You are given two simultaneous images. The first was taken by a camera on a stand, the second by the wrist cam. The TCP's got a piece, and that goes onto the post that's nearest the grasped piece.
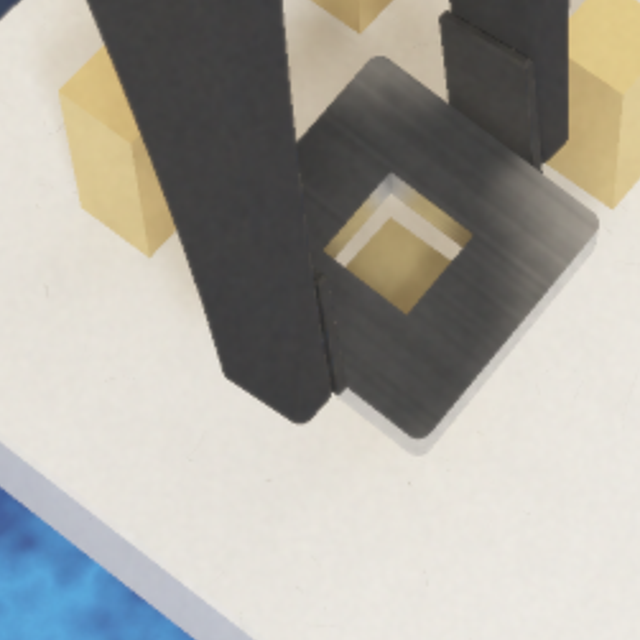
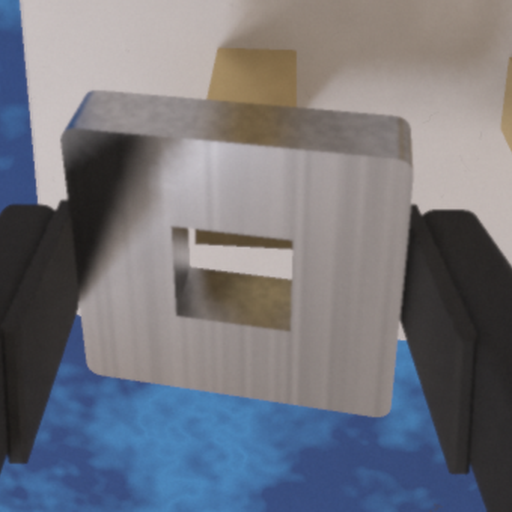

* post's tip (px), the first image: (397, 279)
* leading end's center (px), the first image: (398, 263)
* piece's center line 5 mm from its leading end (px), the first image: (398, 250)
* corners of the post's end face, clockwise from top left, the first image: (390, 216), (467, 272), (404, 343), (326, 287)
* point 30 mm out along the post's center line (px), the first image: (394, 173)
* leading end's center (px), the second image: (242, 231)
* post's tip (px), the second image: (245, 204)
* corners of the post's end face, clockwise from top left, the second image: (193, 157), (297, 162), (294, 249), (195, 244)
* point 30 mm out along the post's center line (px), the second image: (227, 389)
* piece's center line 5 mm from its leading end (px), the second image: (236, 260)
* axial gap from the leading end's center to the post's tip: 5.3 mm
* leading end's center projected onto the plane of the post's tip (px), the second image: (245, 206)
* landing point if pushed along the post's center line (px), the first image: (398, 280)
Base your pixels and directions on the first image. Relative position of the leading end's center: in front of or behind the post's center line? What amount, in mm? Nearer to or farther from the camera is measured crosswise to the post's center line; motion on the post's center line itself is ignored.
0.2 mm in front
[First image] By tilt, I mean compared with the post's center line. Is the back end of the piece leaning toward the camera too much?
Yes
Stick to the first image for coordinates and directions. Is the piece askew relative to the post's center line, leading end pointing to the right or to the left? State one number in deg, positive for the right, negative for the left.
-1
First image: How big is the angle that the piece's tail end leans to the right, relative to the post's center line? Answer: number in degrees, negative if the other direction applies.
1
